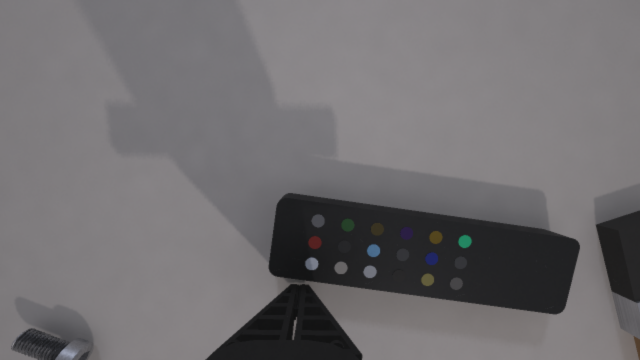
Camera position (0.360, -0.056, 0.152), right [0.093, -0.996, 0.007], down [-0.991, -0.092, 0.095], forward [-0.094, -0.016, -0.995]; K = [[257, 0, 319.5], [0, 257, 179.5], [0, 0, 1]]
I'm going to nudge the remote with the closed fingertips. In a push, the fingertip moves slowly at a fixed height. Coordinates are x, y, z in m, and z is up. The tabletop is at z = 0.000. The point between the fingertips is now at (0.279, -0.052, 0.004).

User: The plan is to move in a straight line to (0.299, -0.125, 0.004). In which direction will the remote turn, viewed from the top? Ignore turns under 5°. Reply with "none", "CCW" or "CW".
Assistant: none

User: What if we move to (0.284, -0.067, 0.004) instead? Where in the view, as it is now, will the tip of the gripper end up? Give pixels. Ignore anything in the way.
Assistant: (324, 283)

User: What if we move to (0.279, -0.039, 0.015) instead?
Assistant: (274, 297)

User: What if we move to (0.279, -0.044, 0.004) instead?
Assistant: (285, 288)

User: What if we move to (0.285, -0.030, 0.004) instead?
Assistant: (263, 275)
